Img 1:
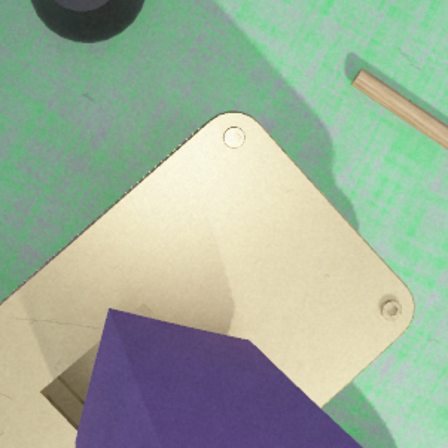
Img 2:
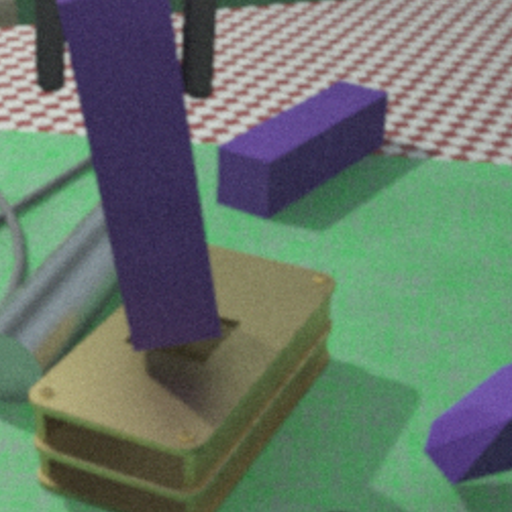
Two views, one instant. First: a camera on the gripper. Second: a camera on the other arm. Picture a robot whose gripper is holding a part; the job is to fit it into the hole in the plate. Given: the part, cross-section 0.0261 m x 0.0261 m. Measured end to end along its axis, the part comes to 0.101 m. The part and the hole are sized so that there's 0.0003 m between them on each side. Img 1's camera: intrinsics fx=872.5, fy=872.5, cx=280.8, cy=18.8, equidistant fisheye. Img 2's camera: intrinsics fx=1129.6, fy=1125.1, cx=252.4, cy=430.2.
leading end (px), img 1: (162, 392)
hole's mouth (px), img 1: (140, 399)
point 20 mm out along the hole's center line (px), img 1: (136, 432)
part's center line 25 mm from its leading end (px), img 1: (184, 439)
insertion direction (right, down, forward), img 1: [-0.12, 0.15, 0.98]
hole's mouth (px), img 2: (183, 331)
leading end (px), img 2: (173, 320)
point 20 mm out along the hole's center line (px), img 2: (182, 274)
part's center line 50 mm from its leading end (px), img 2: (145, 168)
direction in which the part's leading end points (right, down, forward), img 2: [0.11, 0.77, 0.63]
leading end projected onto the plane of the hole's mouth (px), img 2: (174, 340)
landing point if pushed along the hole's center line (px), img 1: (162, 382)
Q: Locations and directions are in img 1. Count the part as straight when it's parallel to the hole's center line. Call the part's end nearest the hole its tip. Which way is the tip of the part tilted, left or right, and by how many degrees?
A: Left, 8 degrees
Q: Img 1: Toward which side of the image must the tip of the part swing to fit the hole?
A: Right
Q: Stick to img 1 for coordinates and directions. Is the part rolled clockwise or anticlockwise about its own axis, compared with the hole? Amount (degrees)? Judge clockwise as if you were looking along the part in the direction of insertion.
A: anticlockwise, 33°
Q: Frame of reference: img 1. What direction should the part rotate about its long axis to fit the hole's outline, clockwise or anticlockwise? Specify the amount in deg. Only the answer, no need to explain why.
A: clockwise, 33°
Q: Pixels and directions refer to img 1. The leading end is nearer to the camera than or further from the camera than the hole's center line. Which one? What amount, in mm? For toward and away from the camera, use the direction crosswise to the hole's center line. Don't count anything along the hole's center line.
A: nearer, 4 mm
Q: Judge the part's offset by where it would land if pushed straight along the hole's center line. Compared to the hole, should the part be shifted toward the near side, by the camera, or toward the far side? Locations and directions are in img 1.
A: Toward the far side, 4 mm.
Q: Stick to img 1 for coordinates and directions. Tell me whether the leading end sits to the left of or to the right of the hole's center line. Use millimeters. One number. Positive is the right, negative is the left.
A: 4
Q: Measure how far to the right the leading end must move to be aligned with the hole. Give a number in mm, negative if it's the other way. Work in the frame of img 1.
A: -4
